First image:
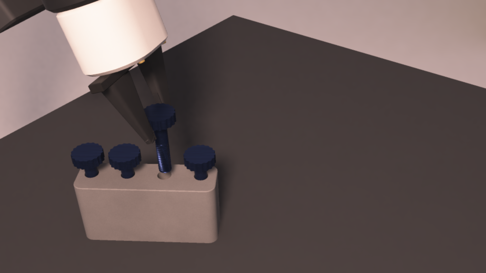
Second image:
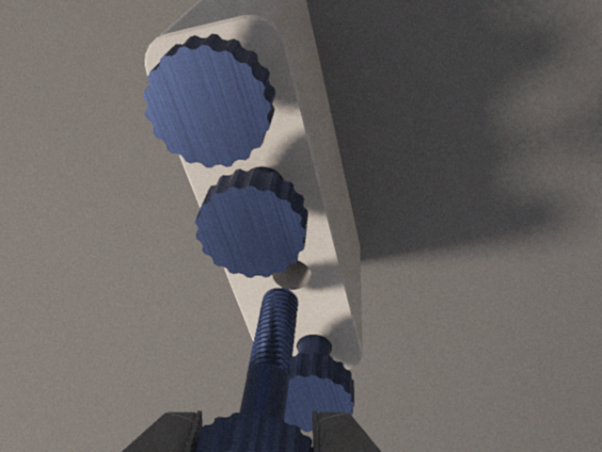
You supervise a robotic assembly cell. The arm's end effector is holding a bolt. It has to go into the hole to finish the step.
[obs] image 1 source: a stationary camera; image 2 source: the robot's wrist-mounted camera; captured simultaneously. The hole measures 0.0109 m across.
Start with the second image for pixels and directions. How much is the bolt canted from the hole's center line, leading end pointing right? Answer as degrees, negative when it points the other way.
0.0
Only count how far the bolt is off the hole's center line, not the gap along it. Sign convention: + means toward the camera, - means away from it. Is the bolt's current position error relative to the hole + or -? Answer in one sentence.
The error is -.
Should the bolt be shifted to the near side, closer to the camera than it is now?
Yes
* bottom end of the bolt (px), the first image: [165, 169]
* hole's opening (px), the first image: [164, 175]
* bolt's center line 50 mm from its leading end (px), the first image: [158, 114]
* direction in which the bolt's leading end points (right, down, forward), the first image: [0.01, 0.81, 0.58]
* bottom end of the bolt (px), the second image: [280, 300]
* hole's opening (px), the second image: [291, 274]
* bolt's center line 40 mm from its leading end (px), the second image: [259, 433]
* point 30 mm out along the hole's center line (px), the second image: [279, 358]
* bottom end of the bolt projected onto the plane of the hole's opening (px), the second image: [283, 281]
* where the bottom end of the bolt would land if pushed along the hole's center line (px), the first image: [166, 177]
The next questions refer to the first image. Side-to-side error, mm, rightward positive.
1.2 mm
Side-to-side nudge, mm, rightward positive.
-1.2 mm
